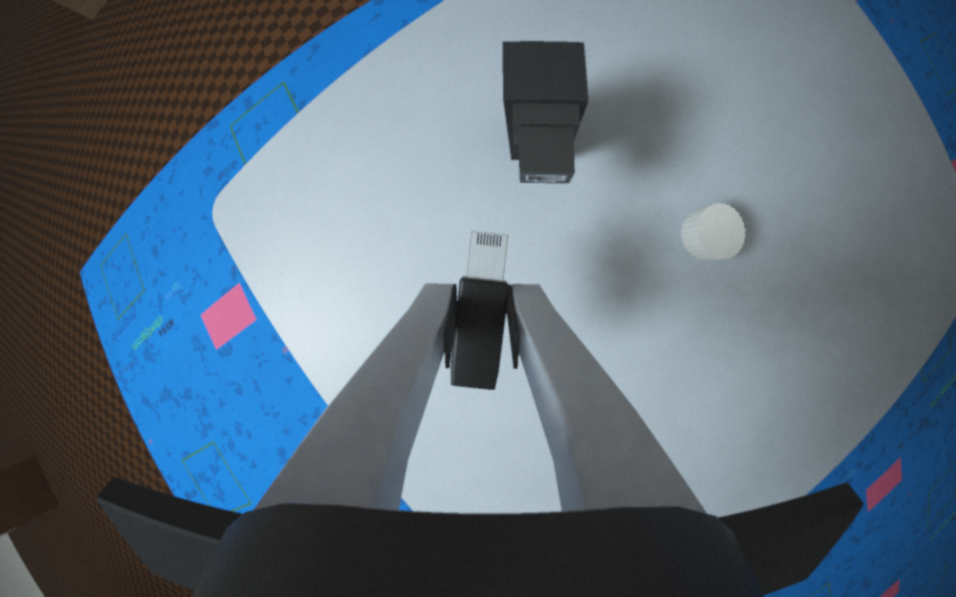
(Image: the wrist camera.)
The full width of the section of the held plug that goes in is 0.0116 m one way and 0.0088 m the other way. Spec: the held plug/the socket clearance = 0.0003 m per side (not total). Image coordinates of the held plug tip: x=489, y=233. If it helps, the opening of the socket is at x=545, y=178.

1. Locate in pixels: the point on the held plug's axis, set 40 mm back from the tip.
x=476, y=354

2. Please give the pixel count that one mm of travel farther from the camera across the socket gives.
0.6

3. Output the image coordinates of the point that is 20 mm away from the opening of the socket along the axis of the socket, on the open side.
x=546, y=235

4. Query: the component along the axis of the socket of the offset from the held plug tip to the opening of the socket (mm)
20.4 mm

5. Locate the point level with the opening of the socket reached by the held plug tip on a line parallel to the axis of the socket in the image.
x=489, y=170

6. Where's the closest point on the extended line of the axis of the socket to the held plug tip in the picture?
x=546, y=236

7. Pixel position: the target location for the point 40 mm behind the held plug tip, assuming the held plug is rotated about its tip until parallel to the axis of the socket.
x=488, y=357

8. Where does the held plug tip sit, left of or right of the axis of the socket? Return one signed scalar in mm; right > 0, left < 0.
-18.6

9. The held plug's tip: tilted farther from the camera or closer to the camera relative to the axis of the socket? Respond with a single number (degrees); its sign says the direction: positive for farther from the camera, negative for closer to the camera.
-3

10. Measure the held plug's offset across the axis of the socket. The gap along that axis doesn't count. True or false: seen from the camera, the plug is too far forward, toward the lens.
True

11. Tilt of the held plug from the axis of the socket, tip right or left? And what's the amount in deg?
right, 6°

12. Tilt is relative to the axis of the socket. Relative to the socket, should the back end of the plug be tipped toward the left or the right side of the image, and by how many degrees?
Toward the right side, 6 degrees
